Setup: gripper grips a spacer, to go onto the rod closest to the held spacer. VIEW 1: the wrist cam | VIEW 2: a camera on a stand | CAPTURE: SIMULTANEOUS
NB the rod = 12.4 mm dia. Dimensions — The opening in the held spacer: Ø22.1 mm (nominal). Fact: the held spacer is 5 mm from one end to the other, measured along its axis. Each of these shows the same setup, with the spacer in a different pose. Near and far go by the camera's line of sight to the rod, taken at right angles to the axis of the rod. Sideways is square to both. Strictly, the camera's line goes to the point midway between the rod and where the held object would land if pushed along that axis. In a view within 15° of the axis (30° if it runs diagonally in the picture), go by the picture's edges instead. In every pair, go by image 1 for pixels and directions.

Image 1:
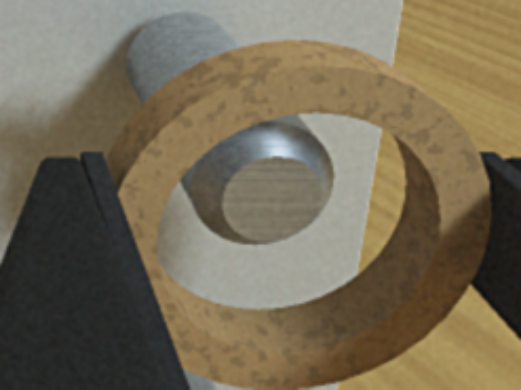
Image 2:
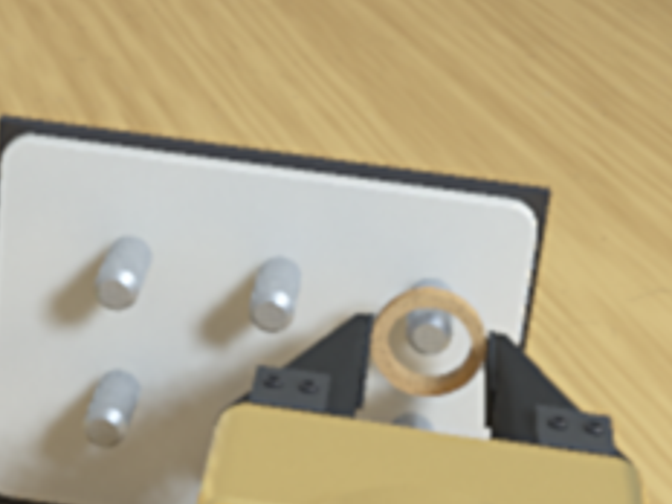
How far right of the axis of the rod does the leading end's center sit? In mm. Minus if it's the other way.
0

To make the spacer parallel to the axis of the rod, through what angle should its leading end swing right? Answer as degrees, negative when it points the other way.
0

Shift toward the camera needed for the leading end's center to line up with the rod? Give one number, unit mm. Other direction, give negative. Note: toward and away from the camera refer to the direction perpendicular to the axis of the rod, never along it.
0

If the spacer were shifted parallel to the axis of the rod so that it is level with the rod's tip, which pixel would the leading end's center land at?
x=271, y=199

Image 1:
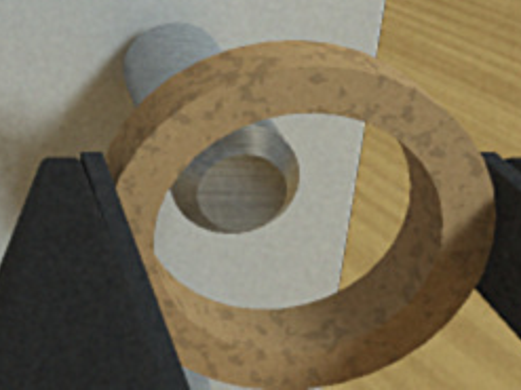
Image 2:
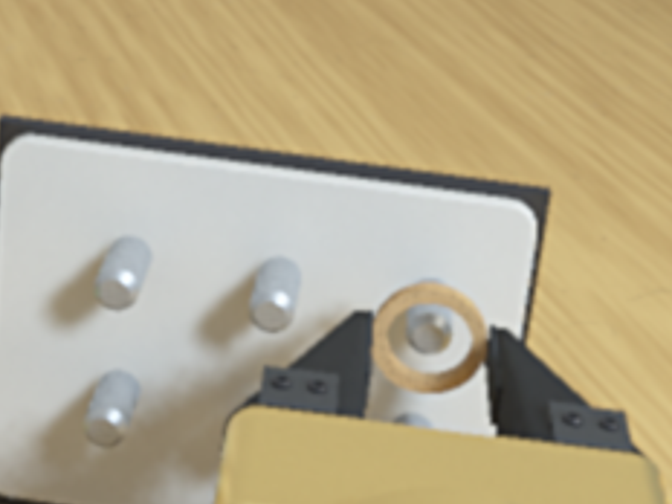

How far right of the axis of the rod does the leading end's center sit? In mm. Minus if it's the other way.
2

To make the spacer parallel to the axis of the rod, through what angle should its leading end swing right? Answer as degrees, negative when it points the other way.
0

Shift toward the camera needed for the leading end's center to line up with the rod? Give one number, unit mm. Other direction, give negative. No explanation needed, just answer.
-4

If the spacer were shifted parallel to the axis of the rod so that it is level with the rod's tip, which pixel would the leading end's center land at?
x=243, y=149

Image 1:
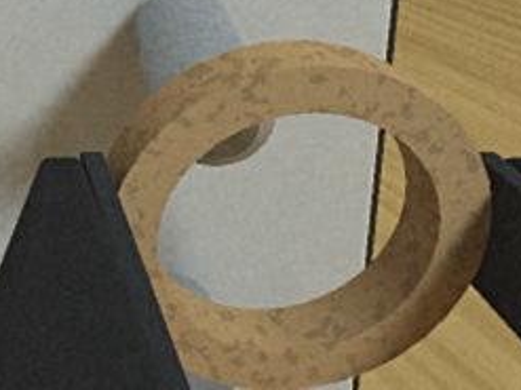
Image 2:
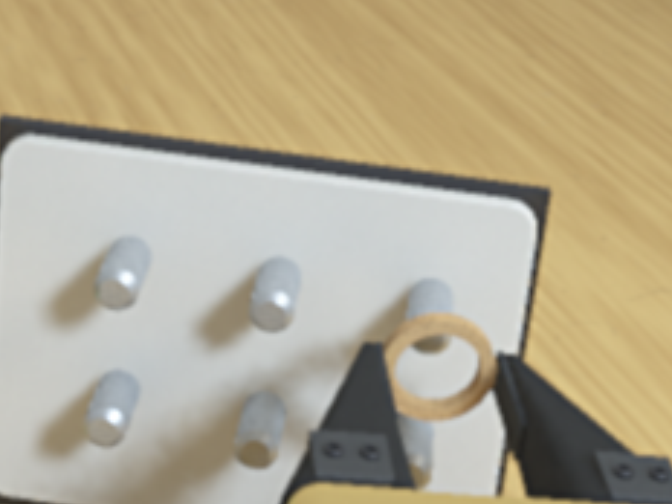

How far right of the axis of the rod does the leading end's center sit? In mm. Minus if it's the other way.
2

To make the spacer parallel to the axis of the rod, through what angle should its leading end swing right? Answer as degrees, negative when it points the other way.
8

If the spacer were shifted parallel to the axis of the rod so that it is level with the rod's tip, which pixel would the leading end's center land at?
x=237, y=118
